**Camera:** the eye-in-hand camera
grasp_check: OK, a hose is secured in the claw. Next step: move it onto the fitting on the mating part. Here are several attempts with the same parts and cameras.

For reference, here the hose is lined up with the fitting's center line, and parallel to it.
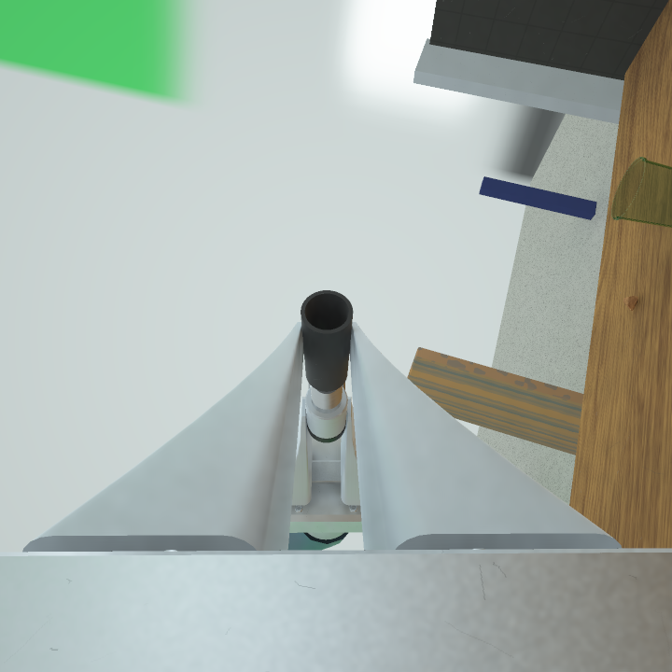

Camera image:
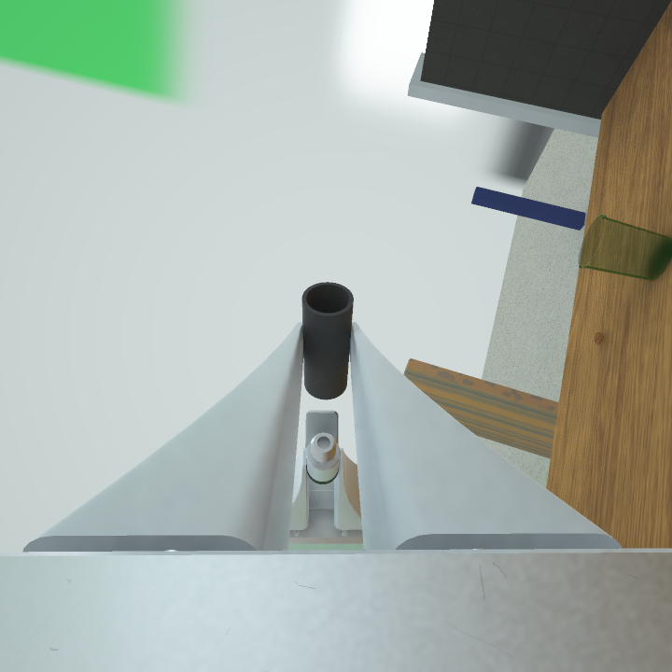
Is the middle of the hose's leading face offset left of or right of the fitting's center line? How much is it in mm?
0.0 mm
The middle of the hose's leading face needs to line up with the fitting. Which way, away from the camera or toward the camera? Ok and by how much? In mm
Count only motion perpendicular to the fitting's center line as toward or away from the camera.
0.0 mm
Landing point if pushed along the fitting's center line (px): (323, 442)

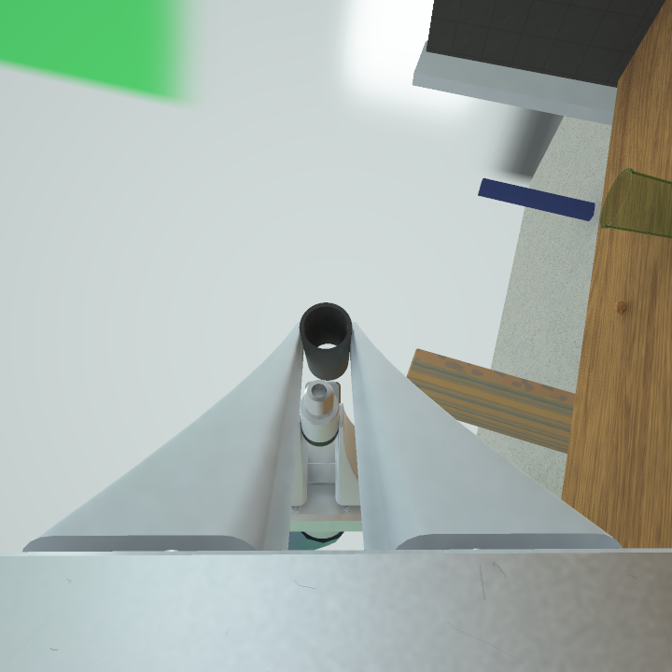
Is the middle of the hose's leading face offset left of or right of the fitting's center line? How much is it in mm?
Right, 3.8 mm
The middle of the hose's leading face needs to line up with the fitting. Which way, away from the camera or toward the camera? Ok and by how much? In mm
Toward, 2.7 mm
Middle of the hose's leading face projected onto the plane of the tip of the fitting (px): (327, 384)

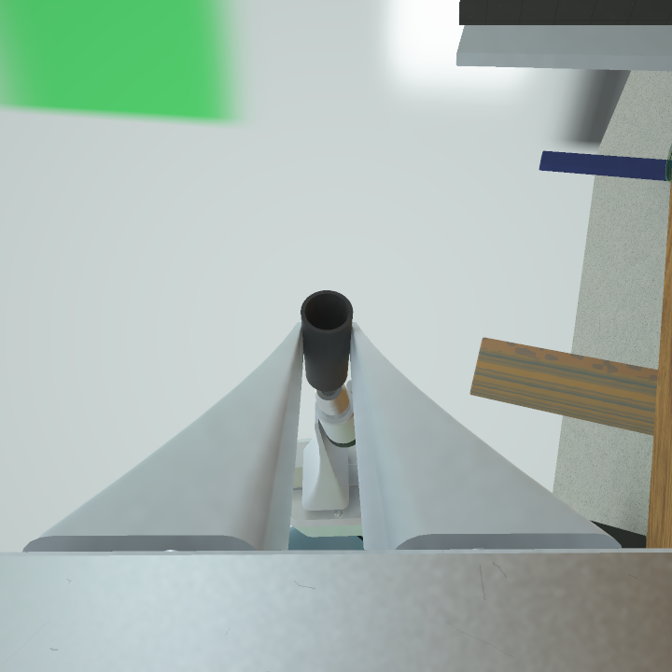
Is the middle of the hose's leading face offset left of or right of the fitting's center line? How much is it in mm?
Right, 1.3 mm
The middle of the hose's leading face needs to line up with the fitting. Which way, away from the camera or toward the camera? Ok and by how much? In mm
Toward, 1.7 mm
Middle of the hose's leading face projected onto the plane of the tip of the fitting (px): (330, 383)

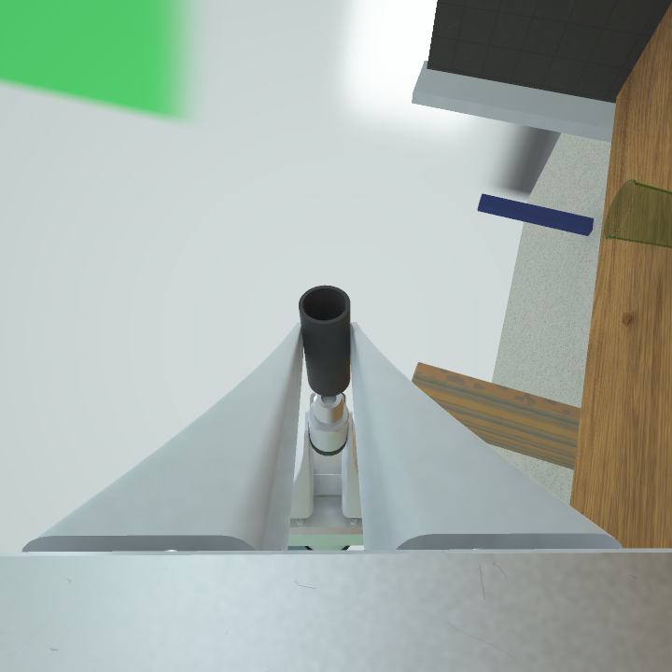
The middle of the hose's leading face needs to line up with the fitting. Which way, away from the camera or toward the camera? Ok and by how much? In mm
Away, 2.1 mm
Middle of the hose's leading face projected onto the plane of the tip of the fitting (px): (328, 402)

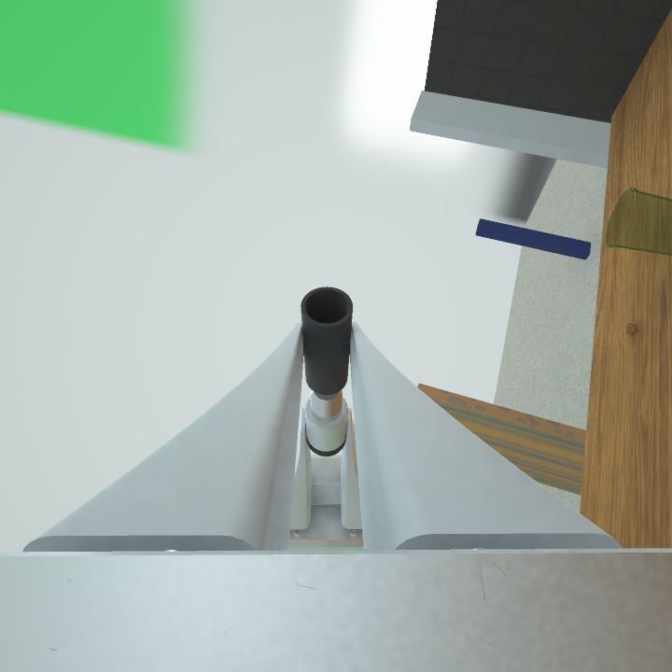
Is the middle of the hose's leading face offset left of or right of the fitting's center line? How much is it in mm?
0.0 mm
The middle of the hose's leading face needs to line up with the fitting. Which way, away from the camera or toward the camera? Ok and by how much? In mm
0.0 mm
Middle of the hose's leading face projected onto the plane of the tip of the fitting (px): (326, 388)

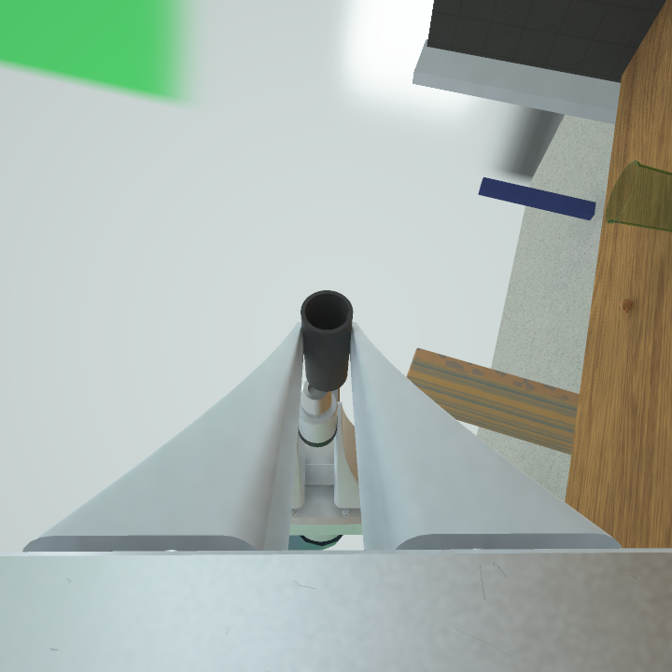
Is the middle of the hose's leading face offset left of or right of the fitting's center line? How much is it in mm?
Right, 4.3 mm
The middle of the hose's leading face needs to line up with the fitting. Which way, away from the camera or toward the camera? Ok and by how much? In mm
Toward, 1.0 mm
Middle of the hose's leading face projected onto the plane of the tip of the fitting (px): (326, 385)

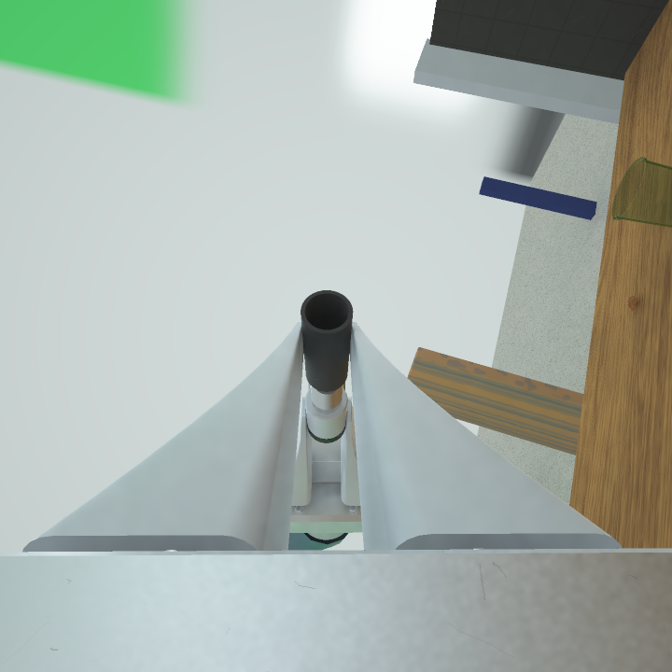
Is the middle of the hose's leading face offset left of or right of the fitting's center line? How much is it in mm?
0.0 mm
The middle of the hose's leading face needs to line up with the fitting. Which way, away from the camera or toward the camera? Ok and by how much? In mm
Toward, 0.1 mm
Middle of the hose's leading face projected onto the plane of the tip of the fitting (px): (326, 382)
